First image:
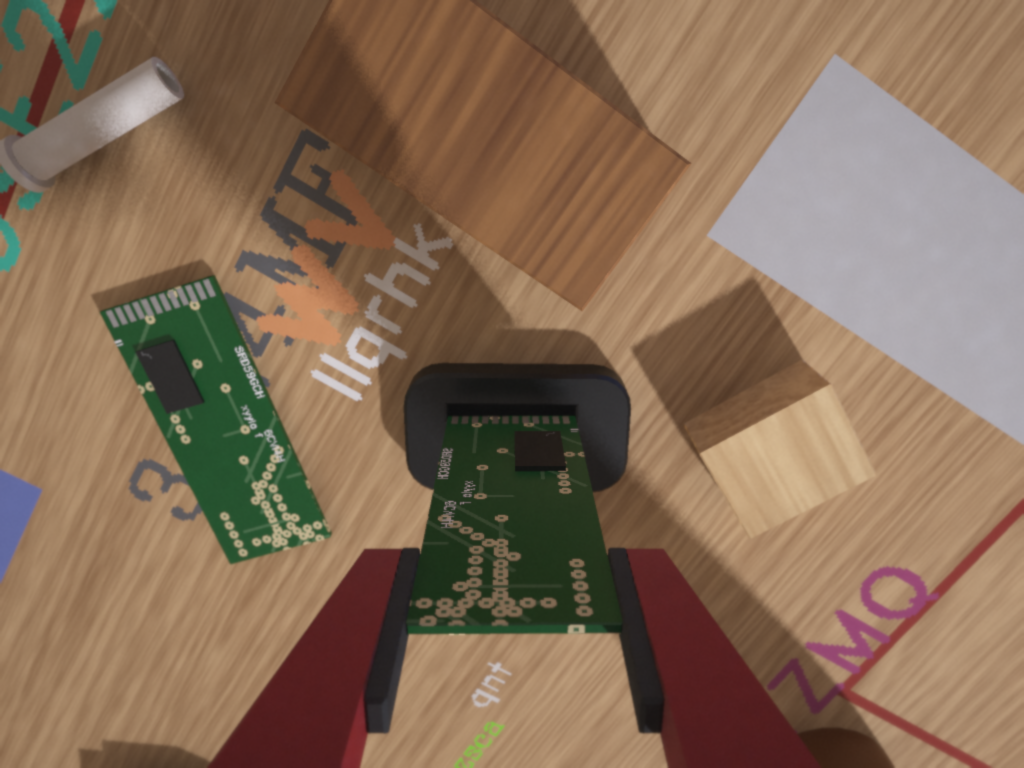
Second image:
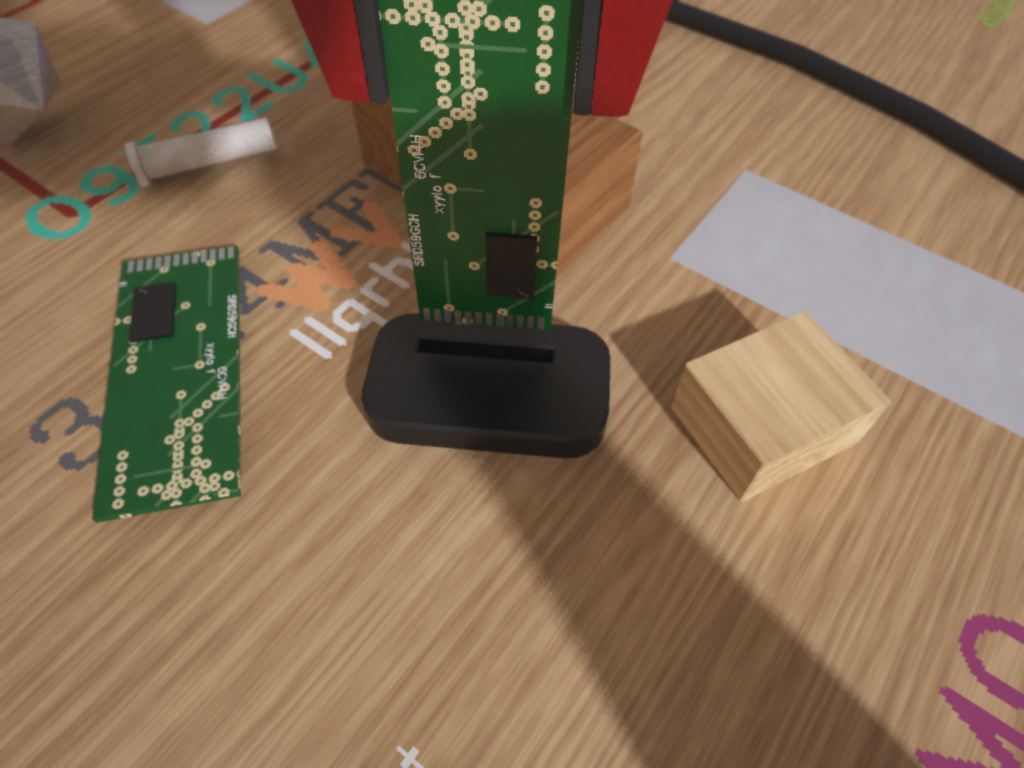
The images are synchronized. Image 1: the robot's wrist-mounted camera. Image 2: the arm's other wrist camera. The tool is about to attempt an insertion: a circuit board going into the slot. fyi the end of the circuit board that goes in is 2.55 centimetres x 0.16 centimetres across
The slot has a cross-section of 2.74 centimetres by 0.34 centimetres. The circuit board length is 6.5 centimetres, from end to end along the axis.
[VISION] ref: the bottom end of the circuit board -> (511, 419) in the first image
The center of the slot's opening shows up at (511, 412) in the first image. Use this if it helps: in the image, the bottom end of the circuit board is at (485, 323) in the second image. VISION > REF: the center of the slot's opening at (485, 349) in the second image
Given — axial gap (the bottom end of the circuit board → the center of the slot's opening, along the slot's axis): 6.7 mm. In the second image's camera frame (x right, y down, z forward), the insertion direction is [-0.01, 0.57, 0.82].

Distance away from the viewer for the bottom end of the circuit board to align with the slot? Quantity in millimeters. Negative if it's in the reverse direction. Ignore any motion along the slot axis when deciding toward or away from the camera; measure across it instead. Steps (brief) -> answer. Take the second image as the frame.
The second image: tip at (485, 323), slot at (485, 349)
The first image: tip at (511, 419), slot at (511, 412)
Let g be the gap along the axis, d the offset away from the second image's camera, and s the offset to the right in the second image
s ≈ 0.3 mm
In the second image it looks 5.1 mm out along the axis: 0.6 g + 0.8 d = 5.1
In the first image it looks 1.3 mm out along the axis: 0.39 g - 0.91 d - 0.13 s = 1.3
Solving: g = 6.7 mm, d = 1.4 mm
So: -1.4

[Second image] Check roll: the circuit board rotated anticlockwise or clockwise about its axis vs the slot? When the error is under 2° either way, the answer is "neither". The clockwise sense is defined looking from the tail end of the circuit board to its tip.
neither

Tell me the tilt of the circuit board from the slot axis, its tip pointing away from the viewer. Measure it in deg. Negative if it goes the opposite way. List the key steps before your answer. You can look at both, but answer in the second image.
If it were straight, the circuit board would be seen about 39° from end-on
It's seen about 40° from end-on
Its tail end leans 40 - 39 = 1° away from the viewer, so its tip points toward the viewer
So: -1

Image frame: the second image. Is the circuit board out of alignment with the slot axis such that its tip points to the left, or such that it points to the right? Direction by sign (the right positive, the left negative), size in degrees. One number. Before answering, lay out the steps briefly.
Tip at (485, 323)
50 mm back along its center line: (481, 92)
If it were straight, that would be at (477, 95)
The difference has a component of 3.7 px to the right
At about 7.21 px/mm, that's 3.7 / 7.21 = 0.5 mm
Its tail end leans asin(0.5 / 50) = 1° that way, so its tip points to the left
So: -1
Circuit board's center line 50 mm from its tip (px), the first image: (513, 559)
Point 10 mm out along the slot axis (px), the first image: (511, 432)
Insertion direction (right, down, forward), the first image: [0.00, -0.34, 0.94]
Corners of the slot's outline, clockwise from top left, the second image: (419, 336), (553, 347), (552, 361), (416, 350)
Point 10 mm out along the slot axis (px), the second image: (483, 317)
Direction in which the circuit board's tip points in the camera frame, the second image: [-0.02, 0.58, 0.82]
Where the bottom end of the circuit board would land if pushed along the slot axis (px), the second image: (486, 343)
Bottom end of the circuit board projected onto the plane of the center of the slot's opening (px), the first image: (511, 406)

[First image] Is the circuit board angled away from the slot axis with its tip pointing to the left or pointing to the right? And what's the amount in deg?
0°

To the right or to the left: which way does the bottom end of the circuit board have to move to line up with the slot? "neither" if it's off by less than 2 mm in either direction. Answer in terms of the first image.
neither

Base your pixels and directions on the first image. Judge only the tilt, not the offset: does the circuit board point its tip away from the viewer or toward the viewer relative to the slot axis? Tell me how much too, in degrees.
Away, 1°
